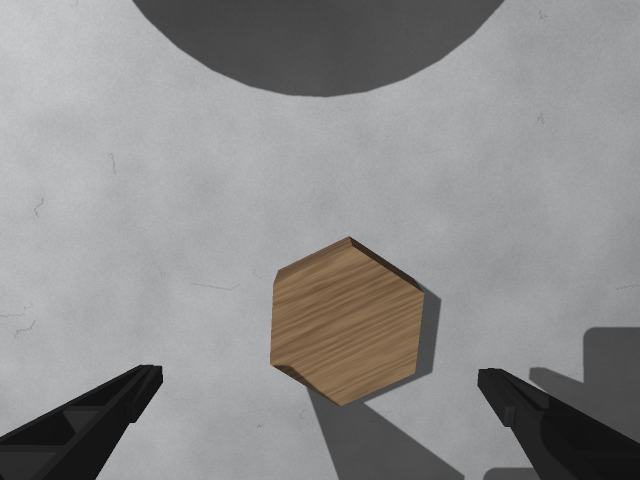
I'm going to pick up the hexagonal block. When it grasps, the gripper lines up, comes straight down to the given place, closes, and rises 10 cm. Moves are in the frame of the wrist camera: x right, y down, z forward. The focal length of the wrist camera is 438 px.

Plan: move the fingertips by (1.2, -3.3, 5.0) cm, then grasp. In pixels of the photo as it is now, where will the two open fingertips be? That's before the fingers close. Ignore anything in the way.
(246, 241) and (461, 243)

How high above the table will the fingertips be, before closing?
1.3 cm

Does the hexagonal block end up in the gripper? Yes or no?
No

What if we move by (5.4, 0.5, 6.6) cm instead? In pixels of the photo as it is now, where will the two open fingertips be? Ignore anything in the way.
(358, 336) and (554, 338)

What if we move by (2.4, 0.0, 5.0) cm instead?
(280, 331) and (495, 333)

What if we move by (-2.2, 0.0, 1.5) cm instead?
(104, 357) and (381, 360)
